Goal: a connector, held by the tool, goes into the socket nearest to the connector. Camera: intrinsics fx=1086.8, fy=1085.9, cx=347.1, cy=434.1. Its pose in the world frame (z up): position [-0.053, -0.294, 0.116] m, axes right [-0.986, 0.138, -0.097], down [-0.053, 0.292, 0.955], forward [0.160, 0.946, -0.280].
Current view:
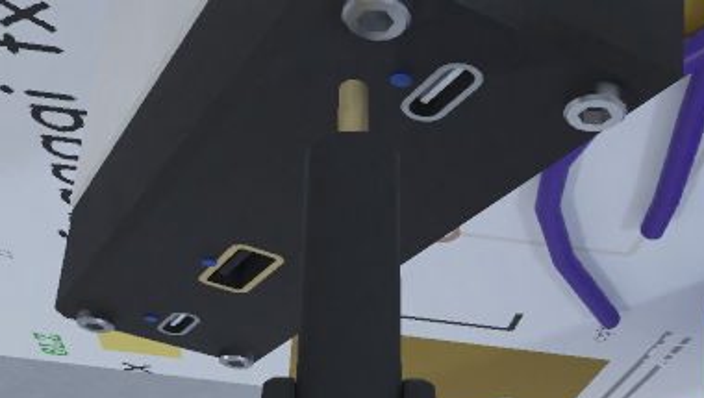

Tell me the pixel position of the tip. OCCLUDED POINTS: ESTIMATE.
(353, 112)
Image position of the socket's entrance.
(441, 93)
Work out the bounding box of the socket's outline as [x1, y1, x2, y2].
[409, 68, 474, 116]
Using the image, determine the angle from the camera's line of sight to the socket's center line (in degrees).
56°
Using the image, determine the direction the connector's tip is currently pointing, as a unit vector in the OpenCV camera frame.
[0.01, -0.88, 0.47]
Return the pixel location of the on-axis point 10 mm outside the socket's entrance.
(433, 188)
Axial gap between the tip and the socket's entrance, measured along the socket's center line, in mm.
6 mm
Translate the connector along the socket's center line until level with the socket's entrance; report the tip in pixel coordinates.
(359, 58)
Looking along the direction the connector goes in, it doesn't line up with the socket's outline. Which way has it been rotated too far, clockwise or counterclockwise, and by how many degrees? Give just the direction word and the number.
counterclockwise 28
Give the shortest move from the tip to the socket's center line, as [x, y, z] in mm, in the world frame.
[-7.1, 5.2, 0.0]
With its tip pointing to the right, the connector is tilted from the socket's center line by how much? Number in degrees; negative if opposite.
-5
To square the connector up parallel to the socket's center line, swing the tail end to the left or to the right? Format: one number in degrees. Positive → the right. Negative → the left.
-5
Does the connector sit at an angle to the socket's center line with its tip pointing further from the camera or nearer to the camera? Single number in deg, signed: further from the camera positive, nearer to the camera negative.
11
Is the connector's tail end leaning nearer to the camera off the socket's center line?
Yes
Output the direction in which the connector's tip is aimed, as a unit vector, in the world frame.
[0.11, 0.18, -0.98]
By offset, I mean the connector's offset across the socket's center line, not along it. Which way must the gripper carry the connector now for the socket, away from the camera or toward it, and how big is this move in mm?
Away from the camera, 4 mm.
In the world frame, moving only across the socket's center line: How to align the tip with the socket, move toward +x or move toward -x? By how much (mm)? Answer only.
-x, 7 mm
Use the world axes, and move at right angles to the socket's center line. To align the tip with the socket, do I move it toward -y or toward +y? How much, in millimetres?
+y, 5 mm
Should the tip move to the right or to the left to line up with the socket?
Right
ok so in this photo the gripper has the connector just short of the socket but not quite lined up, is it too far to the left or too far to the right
too far to the left
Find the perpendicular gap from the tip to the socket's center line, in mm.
9 mm
